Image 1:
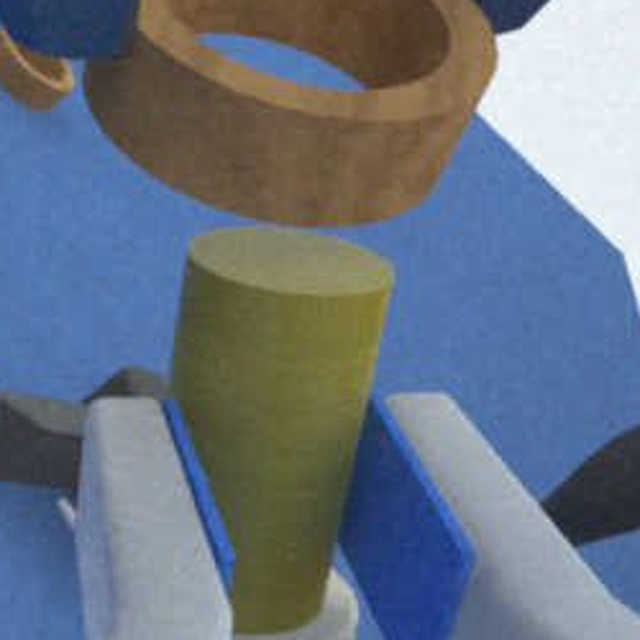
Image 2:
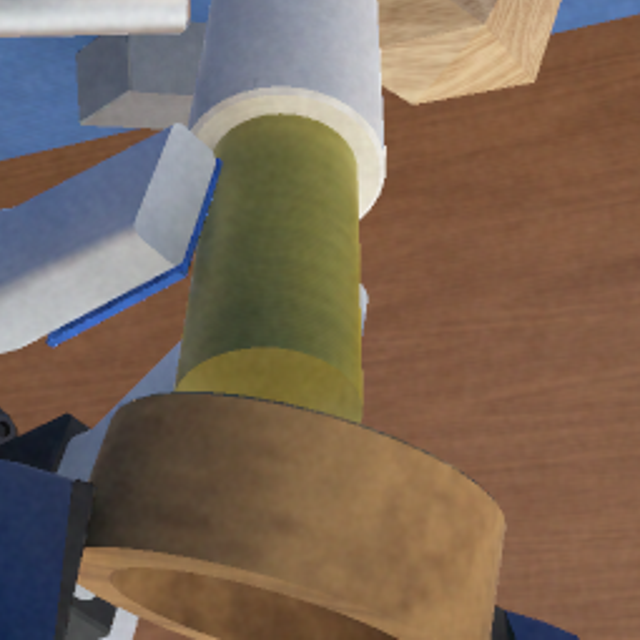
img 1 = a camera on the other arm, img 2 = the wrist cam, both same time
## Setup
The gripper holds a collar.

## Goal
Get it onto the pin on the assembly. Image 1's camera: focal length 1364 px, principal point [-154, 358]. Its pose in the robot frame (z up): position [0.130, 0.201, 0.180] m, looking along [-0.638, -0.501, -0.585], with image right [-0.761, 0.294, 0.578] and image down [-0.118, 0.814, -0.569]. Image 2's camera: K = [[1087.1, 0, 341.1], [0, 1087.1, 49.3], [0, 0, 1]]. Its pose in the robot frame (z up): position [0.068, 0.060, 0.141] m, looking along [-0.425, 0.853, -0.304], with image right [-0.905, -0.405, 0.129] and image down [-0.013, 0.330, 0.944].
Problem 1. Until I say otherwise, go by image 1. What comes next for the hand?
Swing the collar's back end 11° left and 19° away from the camera, pivoting on its leading end. Shift the collar 4.1 mm right and 5.4 mm towards the camera. Then guide it straight on.

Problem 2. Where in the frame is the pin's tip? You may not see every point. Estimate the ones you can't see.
[288, 258]

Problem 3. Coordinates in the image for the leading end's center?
[259, 111]

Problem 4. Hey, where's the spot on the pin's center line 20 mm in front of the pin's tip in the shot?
[334, 4]

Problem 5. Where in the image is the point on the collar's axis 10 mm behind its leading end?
[302, 3]

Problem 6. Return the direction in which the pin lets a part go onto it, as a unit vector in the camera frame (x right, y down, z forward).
[-0.03, 0.91, 0.41]

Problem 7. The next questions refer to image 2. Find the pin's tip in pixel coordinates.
[267, 411]

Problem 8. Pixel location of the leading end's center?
[304, 477]

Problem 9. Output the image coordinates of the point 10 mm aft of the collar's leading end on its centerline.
[267, 625]

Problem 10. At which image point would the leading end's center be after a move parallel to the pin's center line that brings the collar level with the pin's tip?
[308, 365]

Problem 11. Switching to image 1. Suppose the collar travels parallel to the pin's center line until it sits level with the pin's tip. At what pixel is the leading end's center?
[240, 230]

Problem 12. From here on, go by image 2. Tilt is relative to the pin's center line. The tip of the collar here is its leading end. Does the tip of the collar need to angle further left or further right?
Further left

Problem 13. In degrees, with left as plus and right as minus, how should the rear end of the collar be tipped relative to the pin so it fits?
-12°
